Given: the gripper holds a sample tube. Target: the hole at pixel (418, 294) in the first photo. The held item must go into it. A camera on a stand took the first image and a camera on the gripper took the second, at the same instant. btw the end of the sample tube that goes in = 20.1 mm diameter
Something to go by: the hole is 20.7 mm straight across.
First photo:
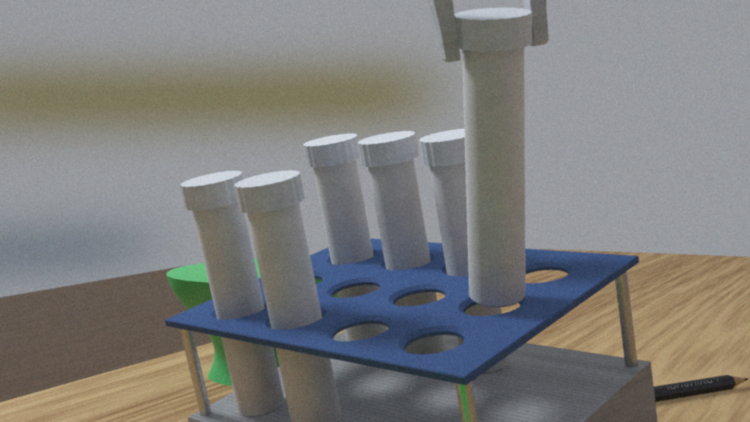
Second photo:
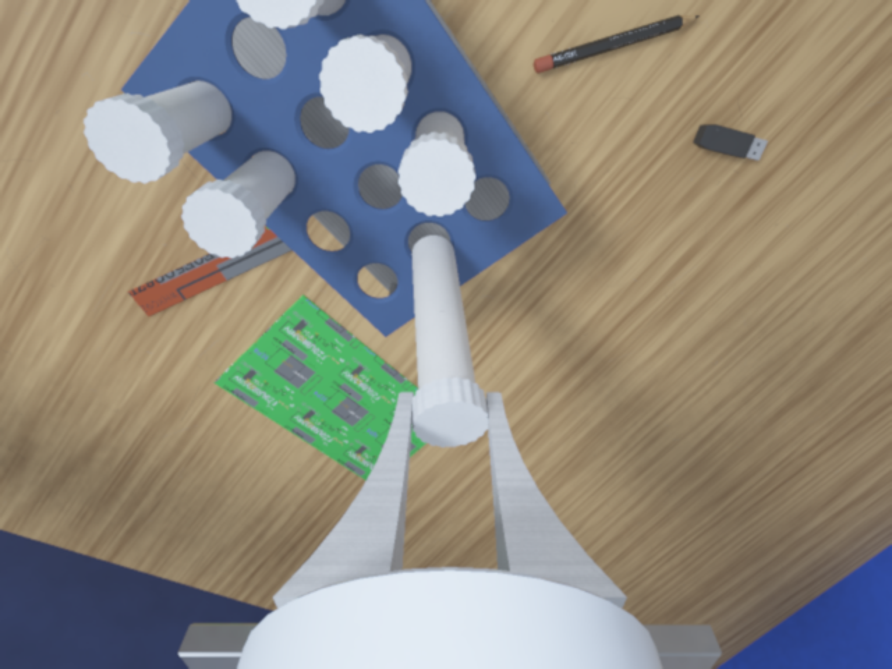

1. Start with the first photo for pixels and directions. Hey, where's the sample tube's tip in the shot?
[497, 296]

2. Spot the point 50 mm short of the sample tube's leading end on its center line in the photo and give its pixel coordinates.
[495, 163]

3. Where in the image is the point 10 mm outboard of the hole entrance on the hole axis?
[414, 270]

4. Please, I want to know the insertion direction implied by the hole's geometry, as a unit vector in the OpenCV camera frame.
[0.17, 0.96, 0.22]

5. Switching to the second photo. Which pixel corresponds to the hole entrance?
[380, 188]

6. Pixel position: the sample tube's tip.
[433, 252]

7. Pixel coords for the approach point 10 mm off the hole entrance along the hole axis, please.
[377, 196]

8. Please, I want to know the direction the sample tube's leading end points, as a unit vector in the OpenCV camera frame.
[-0.09, -0.68, 0.73]

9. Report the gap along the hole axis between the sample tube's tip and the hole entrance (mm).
3 mm

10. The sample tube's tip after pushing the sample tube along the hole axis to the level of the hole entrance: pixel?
[433, 249]

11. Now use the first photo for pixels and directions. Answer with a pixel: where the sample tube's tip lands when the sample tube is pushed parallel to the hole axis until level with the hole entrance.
[498, 304]

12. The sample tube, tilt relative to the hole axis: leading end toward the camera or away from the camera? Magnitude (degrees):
Away, 7°

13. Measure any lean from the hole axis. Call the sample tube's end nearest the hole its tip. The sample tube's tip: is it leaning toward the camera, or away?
away

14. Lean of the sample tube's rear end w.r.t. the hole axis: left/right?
Right

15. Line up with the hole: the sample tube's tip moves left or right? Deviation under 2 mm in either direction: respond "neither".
Left

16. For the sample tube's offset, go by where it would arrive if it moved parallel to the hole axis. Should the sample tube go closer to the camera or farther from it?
Farther

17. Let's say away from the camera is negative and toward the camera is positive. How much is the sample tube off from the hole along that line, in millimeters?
+24 mm

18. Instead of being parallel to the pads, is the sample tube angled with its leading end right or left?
Left
